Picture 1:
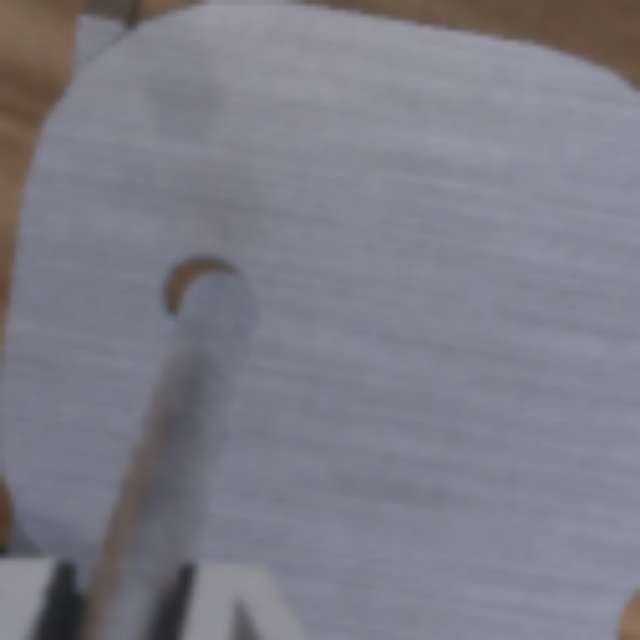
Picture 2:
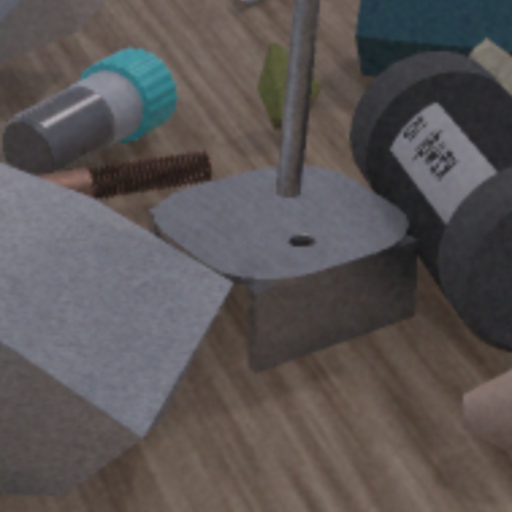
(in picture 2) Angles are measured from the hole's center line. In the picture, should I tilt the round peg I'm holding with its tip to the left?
No
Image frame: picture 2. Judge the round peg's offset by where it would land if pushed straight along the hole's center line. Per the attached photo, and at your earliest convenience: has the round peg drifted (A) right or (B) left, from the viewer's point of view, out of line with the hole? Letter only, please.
B
